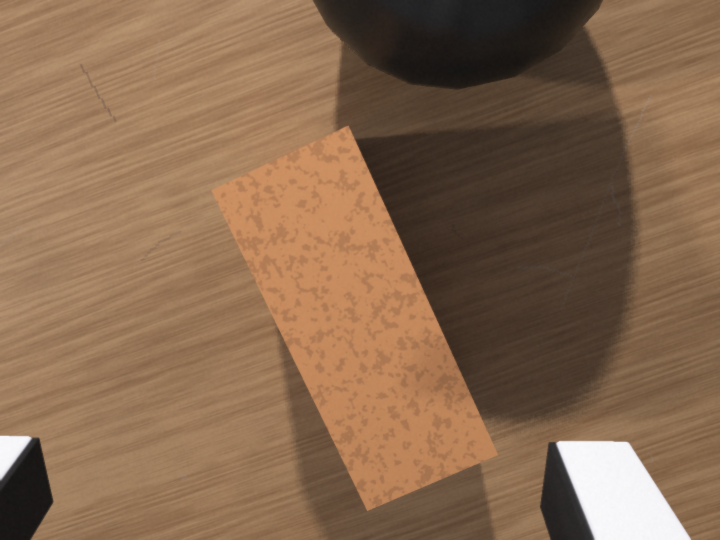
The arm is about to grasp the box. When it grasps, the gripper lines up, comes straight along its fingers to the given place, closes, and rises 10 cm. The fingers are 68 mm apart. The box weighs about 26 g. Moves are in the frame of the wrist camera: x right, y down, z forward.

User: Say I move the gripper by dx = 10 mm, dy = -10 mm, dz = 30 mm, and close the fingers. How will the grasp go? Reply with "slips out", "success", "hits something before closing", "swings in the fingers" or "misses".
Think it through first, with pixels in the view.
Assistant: Open fingertips: [177, 368] and [551, 371]
Their height above the table: 60 mm
Way in: clear.
Between the pads: nothing. They close 9 mm short of it.
Answer: misses
